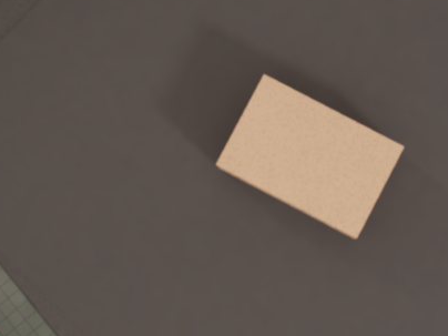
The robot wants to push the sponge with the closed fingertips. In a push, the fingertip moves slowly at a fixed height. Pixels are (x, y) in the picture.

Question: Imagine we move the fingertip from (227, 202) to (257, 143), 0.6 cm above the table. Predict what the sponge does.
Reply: It slides, and turns clockwise by about 30° (seen from above).
